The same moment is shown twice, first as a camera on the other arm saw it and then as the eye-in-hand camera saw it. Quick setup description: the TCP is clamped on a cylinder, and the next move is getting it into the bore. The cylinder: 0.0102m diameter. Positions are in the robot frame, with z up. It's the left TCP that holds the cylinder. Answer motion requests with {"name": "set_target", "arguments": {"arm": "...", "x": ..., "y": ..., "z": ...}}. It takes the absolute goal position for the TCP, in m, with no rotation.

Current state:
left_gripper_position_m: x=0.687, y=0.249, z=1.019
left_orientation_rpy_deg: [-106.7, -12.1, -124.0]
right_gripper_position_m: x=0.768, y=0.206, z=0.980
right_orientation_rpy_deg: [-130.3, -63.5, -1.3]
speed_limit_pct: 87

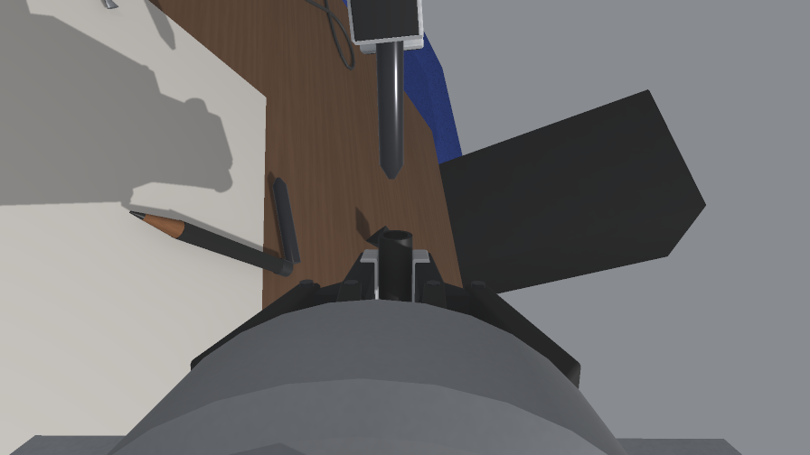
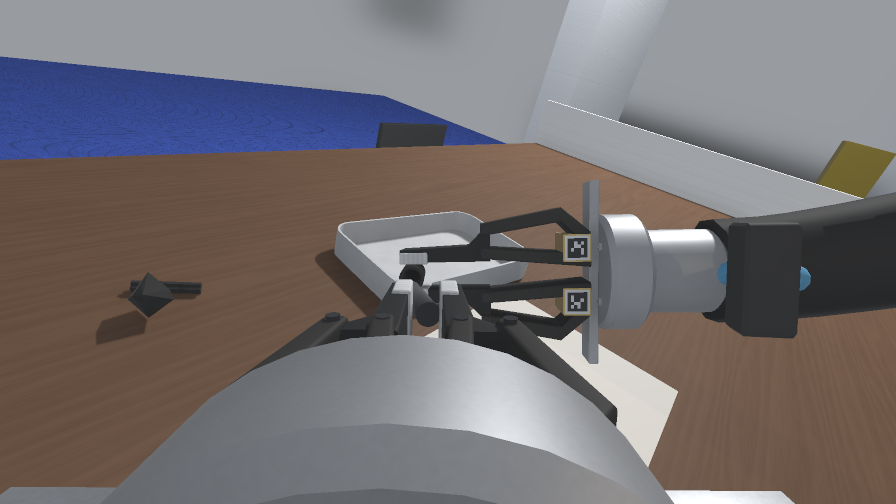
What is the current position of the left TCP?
x=0.687, y=0.249, z=1.019
